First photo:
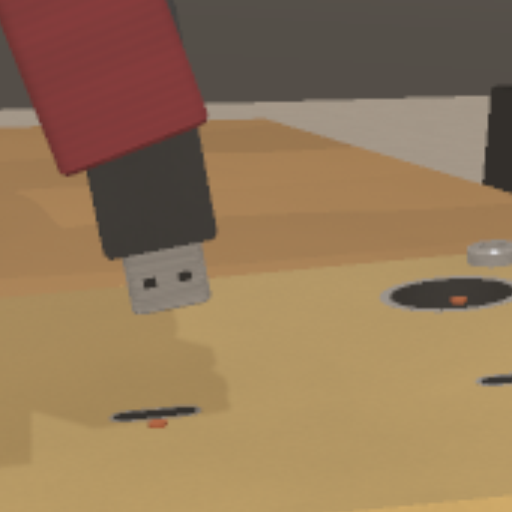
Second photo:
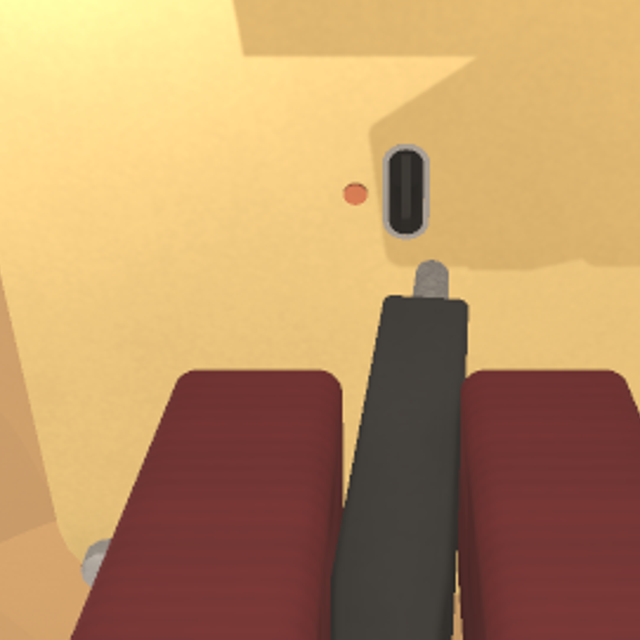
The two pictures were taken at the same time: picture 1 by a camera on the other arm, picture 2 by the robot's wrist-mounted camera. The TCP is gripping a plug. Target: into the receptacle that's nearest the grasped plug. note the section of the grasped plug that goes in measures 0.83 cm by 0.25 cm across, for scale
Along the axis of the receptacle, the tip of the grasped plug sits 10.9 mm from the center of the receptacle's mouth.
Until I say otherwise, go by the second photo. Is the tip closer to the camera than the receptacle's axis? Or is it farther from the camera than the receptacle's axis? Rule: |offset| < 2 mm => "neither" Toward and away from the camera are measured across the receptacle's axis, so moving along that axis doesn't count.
Farther

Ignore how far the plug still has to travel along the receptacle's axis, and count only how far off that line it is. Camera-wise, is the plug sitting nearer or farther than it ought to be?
farther

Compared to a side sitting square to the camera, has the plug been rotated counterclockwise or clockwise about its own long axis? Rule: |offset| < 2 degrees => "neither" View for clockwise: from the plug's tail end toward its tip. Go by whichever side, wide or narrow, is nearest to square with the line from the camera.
Counterclockwise

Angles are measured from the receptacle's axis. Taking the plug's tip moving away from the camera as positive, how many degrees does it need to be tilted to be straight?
-6°

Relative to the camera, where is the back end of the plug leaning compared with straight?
Toward the camera

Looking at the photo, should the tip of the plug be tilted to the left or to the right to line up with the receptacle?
To the left.

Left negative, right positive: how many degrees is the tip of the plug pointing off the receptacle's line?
5°

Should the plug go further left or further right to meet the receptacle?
left

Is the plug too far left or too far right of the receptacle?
right

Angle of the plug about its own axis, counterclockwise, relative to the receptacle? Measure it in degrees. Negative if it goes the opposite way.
0
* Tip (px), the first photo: x=172, y=305
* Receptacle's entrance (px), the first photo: x=155, y=413
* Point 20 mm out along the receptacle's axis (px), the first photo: x=138, y=225
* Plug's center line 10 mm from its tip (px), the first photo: x=154, y=214
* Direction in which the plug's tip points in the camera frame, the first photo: [0.18, 0.90, 0.40]
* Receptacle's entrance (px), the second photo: x=406, y=192
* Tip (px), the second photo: x=431, y=304
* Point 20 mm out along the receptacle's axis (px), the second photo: x=407, y=363
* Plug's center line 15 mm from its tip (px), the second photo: x=415, y=442
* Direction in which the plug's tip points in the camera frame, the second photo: [0.09, -0.38, 0.92]
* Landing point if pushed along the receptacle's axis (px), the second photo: x=428, y=219
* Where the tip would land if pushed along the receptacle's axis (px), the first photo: x=180, y=406
